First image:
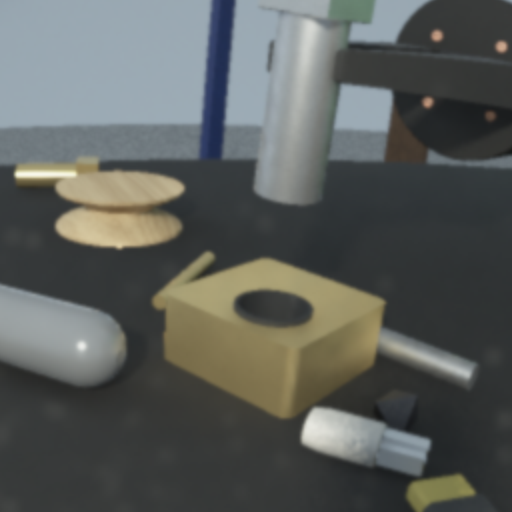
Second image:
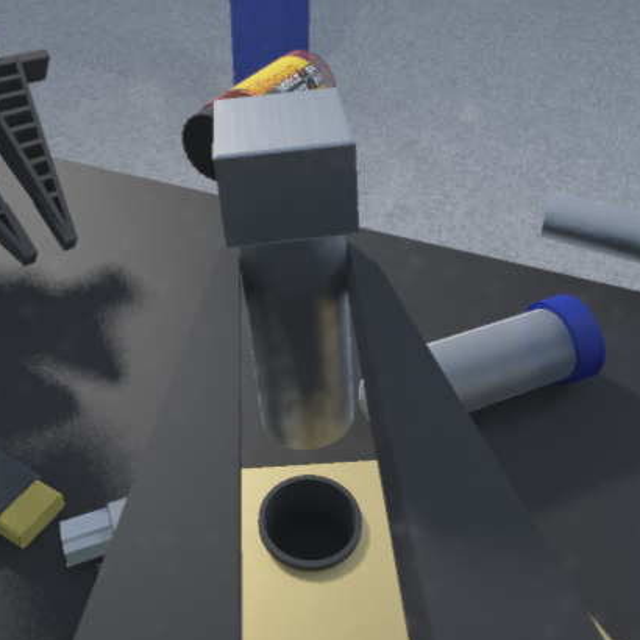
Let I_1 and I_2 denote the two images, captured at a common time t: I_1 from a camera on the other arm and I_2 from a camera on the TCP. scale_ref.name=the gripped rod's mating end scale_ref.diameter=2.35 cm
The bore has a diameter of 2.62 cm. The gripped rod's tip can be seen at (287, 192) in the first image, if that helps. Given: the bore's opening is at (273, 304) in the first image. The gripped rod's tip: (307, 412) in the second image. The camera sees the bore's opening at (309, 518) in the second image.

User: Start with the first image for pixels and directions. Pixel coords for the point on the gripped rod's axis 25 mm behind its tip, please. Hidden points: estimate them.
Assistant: (298, 122)
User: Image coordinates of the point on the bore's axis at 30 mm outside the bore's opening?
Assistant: (282, 226)
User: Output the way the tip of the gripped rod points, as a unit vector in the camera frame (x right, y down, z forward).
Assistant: [-0.13, 0.86, 0.48]
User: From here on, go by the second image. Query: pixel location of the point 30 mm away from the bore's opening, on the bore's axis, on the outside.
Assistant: (311, 447)
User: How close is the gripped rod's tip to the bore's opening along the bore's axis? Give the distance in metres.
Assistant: 0.0426 m
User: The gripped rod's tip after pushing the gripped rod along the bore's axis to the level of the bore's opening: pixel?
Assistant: (306, 517)
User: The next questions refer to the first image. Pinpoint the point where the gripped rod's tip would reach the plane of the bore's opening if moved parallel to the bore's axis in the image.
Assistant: (275, 305)
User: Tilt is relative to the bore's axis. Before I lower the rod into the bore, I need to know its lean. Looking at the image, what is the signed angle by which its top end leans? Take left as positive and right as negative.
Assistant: -2°
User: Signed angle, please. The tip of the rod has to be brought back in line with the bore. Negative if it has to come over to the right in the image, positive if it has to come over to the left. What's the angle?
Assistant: -2°
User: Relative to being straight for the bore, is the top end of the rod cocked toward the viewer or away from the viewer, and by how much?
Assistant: Toward the viewer, 4°
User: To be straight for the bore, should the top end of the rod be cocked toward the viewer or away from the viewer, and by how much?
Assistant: Away from the viewer, 4°
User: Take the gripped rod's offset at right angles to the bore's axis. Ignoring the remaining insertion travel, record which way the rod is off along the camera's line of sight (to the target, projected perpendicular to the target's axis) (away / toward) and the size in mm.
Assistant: Toward, 0.9 mm
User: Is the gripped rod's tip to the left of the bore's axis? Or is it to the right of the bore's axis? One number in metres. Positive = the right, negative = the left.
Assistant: 0.0007
